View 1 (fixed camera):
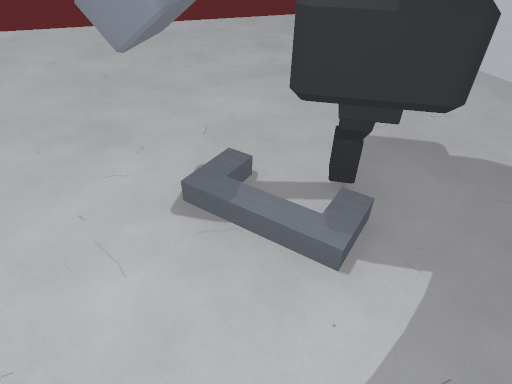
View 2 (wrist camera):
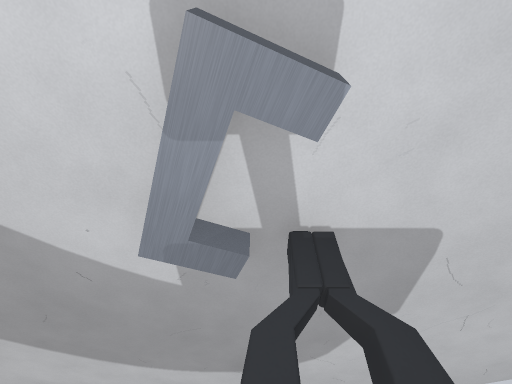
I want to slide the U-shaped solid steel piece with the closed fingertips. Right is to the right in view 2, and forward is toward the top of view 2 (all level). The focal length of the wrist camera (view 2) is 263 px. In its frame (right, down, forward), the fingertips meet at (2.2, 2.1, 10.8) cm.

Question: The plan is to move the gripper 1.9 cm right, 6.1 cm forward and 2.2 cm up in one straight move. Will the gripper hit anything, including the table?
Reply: No.

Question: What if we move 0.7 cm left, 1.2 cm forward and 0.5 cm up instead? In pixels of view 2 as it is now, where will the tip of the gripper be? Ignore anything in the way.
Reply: (296, 228)

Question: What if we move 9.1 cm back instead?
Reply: (291, 341)

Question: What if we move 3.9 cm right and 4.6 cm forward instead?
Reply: (456, 139)

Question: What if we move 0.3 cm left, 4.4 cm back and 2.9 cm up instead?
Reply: (299, 365)

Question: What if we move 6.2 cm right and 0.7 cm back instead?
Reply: (452, 253)
